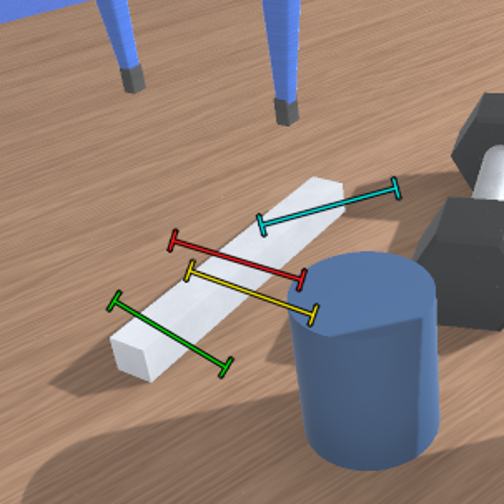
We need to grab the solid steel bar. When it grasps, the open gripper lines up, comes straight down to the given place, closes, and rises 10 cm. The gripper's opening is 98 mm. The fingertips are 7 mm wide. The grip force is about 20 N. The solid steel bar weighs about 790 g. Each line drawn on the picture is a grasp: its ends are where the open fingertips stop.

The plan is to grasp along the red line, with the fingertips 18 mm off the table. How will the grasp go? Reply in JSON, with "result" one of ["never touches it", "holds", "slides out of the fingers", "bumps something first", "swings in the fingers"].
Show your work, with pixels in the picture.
Open fingertips: (172, 240) and (301, 280)
Way in: clear.
The fingers overlap it by 4 mm from their tips.
Width at the pads: 23 mm
Once gripped, the pads press on it head-on.
Weight: about 790 g
Center of mass: (242, 266), 4 mm horizontally from the middle of where it's gripped
The pads can hold that.
Answer: {"result": "holds"}
